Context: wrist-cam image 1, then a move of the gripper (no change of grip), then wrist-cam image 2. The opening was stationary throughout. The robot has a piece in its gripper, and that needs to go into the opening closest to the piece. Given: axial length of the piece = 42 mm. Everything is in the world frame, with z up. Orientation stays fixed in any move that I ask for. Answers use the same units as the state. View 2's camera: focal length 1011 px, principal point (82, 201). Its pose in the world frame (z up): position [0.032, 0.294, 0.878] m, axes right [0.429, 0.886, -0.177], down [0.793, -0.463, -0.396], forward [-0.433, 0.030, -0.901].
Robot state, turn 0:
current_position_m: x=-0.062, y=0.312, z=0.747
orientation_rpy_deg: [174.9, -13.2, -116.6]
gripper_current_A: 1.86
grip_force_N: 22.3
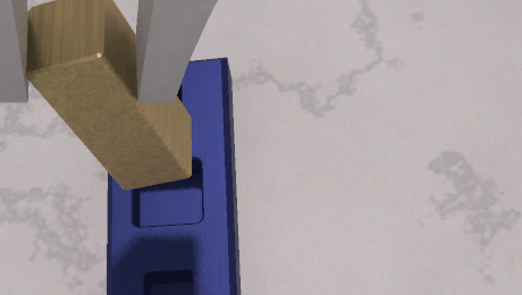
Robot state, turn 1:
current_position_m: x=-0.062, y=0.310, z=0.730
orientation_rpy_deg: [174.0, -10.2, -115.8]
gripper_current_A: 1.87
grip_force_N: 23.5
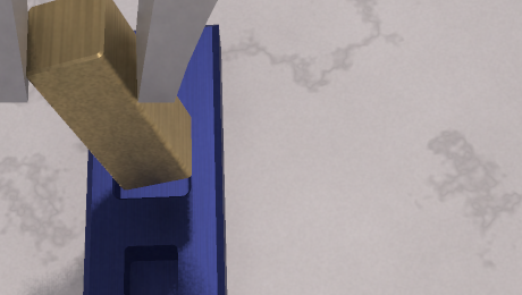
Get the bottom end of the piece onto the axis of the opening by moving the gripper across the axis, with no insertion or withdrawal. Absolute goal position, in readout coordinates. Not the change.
x=-0.067, y=0.310, z=0.730
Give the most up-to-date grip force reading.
23.5 N
